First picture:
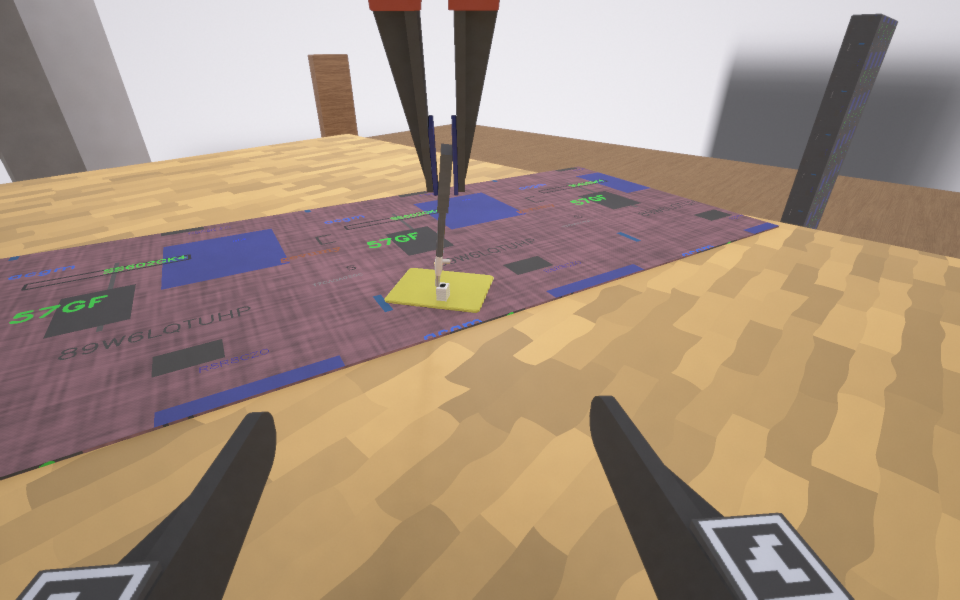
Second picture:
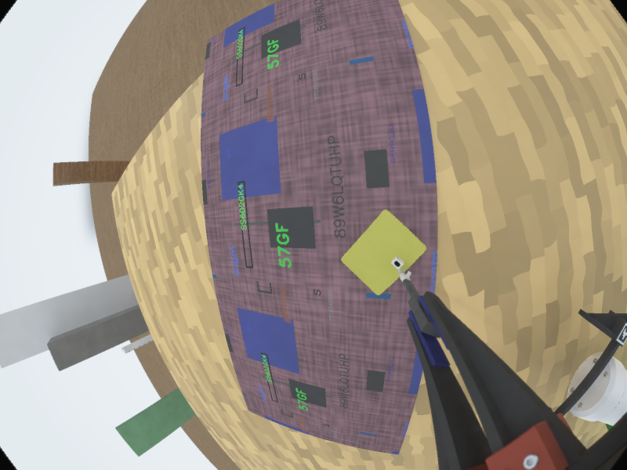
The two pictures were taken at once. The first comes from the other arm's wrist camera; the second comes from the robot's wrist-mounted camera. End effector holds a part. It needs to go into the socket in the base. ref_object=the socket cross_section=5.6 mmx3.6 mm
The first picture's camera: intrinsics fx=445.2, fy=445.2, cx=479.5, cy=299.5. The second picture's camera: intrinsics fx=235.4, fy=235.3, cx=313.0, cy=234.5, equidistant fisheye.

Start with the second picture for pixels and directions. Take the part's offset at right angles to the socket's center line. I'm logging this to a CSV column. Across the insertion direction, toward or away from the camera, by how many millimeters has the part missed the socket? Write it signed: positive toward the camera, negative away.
-4
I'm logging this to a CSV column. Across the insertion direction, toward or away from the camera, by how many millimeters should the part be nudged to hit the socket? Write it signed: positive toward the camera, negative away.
4
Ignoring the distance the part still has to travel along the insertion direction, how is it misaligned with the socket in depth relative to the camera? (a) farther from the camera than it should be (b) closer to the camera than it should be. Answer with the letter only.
a
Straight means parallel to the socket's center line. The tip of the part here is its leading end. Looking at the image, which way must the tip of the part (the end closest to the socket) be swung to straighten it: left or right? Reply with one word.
right
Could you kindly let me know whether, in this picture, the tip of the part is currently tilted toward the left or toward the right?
The tip is tilted toward the left.
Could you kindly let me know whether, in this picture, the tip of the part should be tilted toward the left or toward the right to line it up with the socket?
The tip should be tilted toward the right.
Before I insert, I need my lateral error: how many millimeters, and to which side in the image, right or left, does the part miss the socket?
4 mm, right
